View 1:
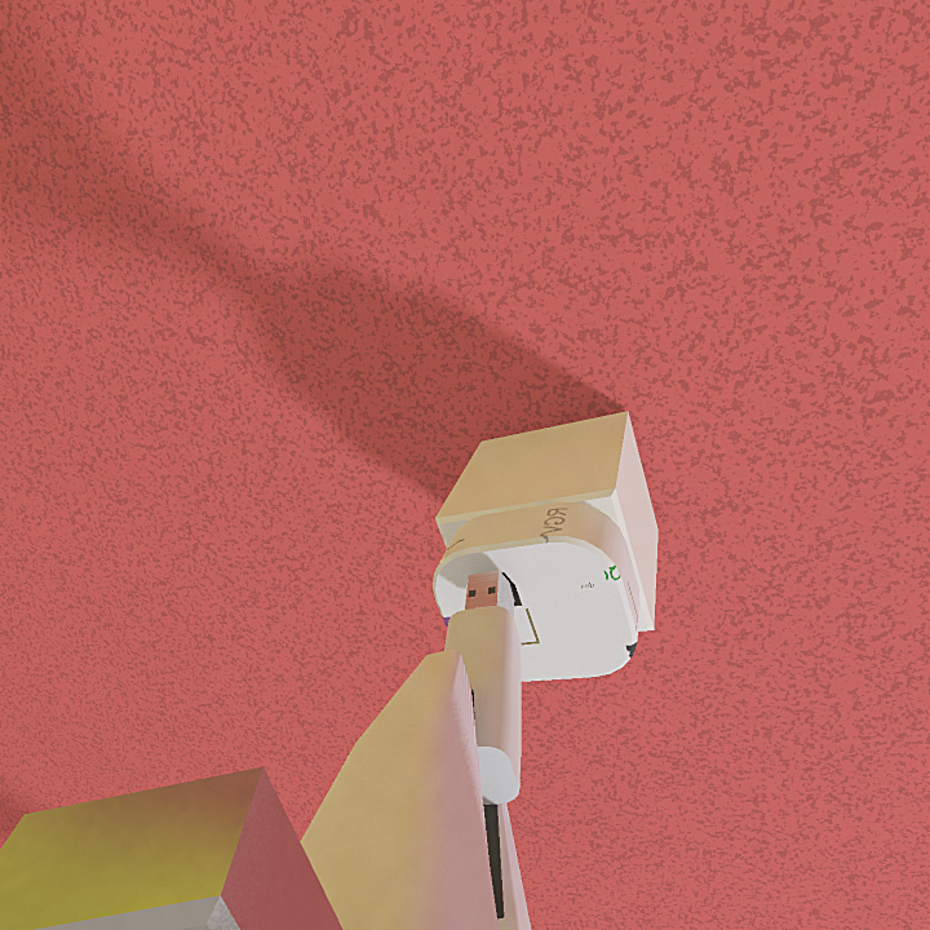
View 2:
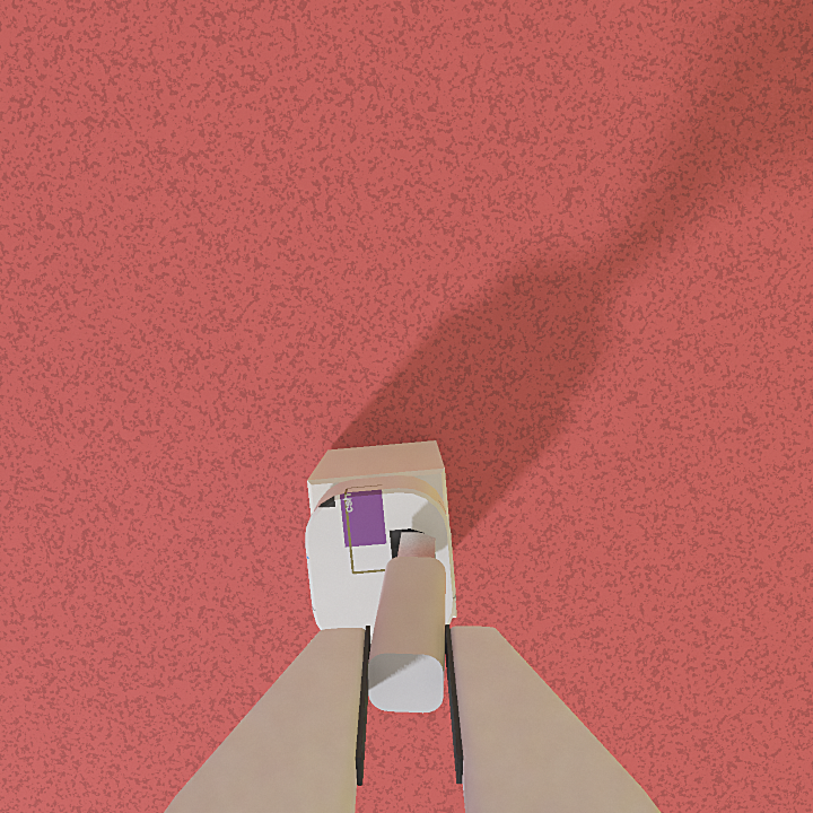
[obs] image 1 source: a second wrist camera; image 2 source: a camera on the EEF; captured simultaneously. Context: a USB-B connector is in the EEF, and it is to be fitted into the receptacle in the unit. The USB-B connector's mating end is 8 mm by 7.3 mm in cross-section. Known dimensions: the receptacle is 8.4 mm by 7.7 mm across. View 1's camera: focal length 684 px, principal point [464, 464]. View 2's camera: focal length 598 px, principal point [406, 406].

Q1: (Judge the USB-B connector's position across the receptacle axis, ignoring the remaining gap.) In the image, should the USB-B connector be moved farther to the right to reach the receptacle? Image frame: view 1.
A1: Yes
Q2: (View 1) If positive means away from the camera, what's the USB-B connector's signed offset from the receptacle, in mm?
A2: -1.7 mm
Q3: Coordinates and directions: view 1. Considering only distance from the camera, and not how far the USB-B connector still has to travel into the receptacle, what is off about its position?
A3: It is too close to the camera
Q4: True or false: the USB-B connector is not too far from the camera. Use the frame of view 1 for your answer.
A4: True
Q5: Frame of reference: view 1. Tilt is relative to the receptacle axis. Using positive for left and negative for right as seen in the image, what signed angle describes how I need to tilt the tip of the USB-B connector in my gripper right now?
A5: -11.0°
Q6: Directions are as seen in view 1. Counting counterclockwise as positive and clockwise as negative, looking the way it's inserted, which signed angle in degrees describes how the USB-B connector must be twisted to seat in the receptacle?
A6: 4.4°
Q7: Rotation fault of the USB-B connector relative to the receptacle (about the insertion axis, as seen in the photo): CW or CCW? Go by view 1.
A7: CW
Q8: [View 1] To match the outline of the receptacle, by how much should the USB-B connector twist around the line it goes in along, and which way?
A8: Anticlockwise, 4.4°.
